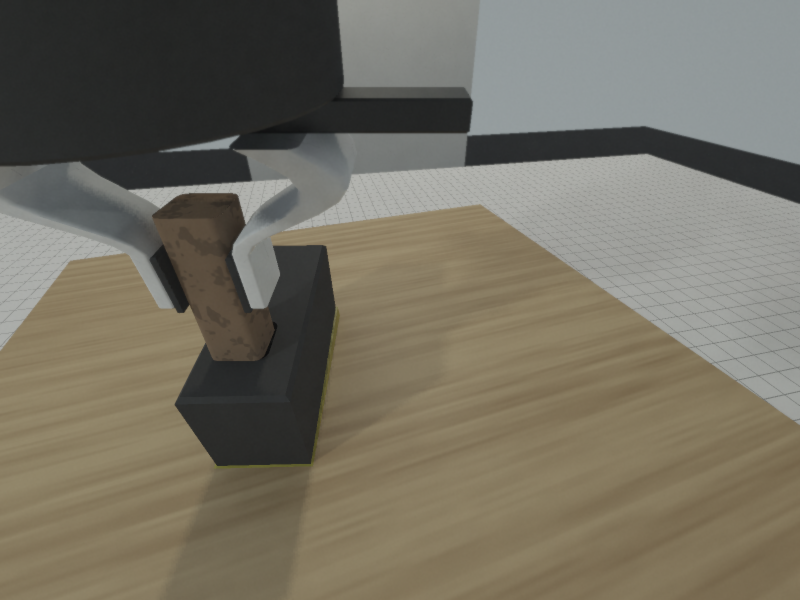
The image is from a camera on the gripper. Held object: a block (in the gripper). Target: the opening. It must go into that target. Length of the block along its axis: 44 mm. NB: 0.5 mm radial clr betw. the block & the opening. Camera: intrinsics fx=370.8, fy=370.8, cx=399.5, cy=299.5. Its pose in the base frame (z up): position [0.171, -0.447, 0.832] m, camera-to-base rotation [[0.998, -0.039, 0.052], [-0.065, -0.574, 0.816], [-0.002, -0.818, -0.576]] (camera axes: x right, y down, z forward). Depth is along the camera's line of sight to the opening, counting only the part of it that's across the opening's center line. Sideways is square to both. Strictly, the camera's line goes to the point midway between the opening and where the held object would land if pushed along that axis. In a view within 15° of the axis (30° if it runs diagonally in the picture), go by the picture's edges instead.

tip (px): (244,342)
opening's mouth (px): (247,339)
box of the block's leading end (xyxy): [209, 326, 276, 361]
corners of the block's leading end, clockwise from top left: (228,326), (276,326), (262,360), (209,361)
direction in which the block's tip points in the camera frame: [0.00, 0.80, 0.60]
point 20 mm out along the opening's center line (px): (227,290)
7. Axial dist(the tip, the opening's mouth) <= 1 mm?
yes
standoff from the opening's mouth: 1 mm
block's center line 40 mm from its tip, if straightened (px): (198,227)
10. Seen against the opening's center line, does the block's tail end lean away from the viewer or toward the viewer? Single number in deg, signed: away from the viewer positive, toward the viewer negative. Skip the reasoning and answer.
4
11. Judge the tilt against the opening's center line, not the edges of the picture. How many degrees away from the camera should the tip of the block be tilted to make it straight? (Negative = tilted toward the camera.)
4°
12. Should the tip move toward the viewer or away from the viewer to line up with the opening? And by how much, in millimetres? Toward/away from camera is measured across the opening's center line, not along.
away, 2 mm
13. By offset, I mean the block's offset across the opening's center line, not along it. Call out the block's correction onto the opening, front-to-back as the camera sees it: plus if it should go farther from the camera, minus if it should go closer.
+2 mm
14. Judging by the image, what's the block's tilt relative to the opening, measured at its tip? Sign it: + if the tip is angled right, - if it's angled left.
-2°
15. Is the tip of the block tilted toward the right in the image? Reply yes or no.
no
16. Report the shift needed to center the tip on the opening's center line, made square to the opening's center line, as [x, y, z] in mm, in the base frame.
[0.1, 1.9, 0.2]
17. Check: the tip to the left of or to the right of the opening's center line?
left
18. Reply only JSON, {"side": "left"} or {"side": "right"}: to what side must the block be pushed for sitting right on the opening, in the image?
{"side": "right"}
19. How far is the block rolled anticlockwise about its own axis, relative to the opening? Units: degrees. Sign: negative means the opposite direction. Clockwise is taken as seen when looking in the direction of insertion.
-1
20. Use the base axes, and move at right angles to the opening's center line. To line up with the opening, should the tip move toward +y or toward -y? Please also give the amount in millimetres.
+y, 2 mm
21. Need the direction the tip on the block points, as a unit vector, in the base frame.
[0.00, 0.03, -1.00]
